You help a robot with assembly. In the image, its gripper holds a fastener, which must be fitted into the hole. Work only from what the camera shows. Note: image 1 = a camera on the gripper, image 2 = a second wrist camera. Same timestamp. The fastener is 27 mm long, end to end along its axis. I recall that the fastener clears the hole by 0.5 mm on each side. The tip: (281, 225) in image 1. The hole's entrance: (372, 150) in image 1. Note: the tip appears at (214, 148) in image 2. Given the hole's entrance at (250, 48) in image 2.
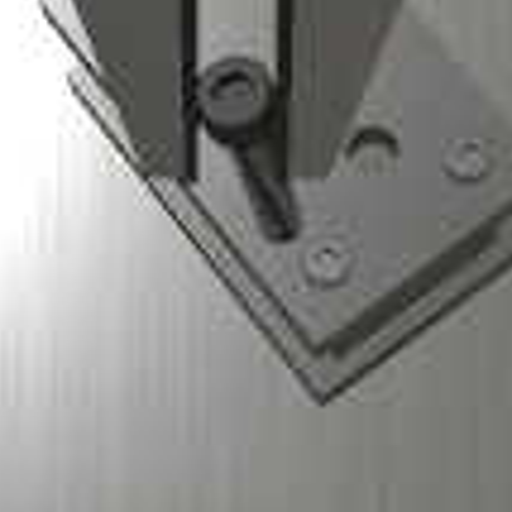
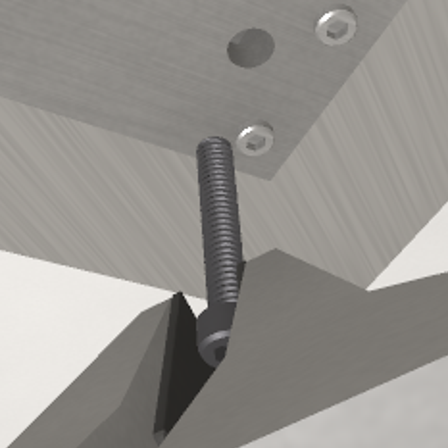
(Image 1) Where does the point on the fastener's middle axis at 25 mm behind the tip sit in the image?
(236, 102)
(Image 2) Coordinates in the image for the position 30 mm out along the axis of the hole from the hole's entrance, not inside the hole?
(310, 266)
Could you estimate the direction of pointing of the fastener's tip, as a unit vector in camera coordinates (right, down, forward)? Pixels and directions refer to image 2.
[-0.07, -0.77, 0.64]
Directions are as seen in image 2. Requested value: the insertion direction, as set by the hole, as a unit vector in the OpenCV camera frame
[-0.15, -0.74, 0.65]
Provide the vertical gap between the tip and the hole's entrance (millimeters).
2.7 mm
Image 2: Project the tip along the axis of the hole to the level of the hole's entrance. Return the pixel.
(210, 132)
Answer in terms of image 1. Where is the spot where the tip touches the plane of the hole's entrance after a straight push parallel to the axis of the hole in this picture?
(283, 236)
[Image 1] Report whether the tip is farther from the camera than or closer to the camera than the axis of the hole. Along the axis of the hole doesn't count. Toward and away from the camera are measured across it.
Closer
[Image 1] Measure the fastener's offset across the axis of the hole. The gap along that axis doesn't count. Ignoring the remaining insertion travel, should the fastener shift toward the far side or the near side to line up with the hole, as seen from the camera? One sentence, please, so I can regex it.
It should shift toward the far side.
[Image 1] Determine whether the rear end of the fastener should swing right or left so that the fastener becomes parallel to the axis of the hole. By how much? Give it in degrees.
Right, 5°
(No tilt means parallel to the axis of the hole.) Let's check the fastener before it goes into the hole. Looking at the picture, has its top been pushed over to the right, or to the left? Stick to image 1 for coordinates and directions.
Left
